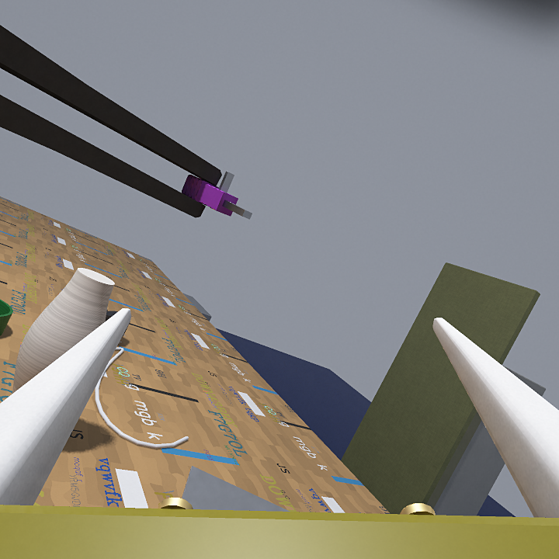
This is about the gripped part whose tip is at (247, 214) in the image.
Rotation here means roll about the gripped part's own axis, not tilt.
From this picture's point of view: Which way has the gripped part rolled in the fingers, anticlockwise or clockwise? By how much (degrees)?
6 deg anticlockwise
